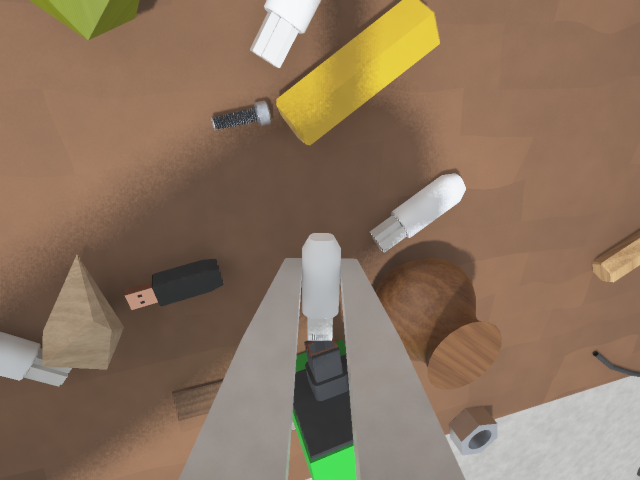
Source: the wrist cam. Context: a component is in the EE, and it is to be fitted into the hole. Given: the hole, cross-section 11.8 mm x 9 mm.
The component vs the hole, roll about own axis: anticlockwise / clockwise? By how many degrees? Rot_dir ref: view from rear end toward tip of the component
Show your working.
Across its tip, its midline runs from [307, 336] to [331, 336]
Matched to the hole, that would run from [308, 338] to [331, 333]
So it's rolled about 18° clockwise
Answer: Clockwise, 18°
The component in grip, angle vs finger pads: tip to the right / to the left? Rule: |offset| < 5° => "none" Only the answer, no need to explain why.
none
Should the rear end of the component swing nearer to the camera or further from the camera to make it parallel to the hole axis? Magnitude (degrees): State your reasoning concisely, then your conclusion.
If it were straight, the component would be seen about 48° from end-on
It's seen about 50° from end-on
Its rear end leans 50 - 48 = 2° further from the camera, so its tip points nearer to the camera
Answer: Nearer, 2°
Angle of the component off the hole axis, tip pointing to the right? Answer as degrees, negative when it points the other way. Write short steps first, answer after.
Tip at [319, 336]
50 mm back along its center line: [321, 243]
If it were straight, that would be at [303, 247]
The difference has a component of 18.6 px to the right
At about 2.38 px/mm, that's 18.6 / 2.38 = 7.8 mm
Its rear end leans asin(7.8 / 50) = 9° that way, so its tip points to the left
Answer: -9
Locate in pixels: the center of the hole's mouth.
[321, 345]
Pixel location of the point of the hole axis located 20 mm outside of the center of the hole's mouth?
[315, 313]
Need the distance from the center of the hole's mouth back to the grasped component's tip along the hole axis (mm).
6.0 mm
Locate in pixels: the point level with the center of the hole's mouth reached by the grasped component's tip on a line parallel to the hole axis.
[321, 345]
